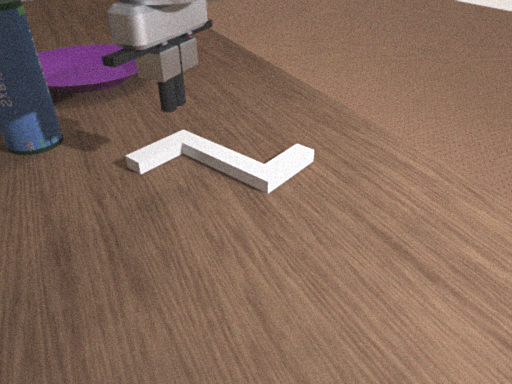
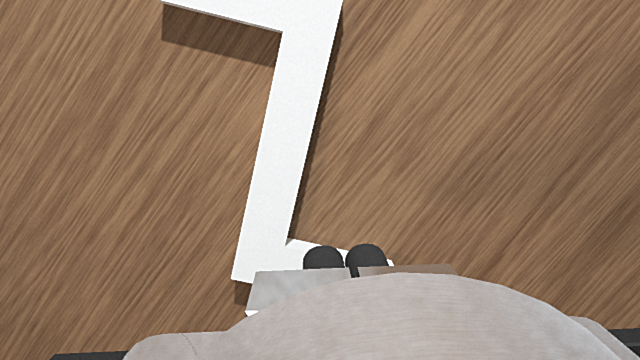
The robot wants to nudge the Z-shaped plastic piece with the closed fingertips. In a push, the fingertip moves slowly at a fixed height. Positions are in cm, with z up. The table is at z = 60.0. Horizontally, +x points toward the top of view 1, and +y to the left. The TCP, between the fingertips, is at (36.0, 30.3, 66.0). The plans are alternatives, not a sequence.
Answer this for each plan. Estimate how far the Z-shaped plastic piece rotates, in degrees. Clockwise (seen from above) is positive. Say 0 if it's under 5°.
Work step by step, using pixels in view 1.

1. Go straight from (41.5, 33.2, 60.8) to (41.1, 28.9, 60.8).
Center of mass: (221, 158)
Path: (160, 132) to (201, 134)
Looking along the push, its line passes 4.4 cm left of the center of mass.
Pushing on the left turns it clockwise.
Answer: 10

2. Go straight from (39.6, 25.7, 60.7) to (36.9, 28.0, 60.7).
Center of mass: (221, 158)
Path: (231, 141) to (205, 155)
Looking along the push, its line passes 1.4 cm right of the center of mass.
Pushing on the right turns it counterclockwise.
Answer: -17
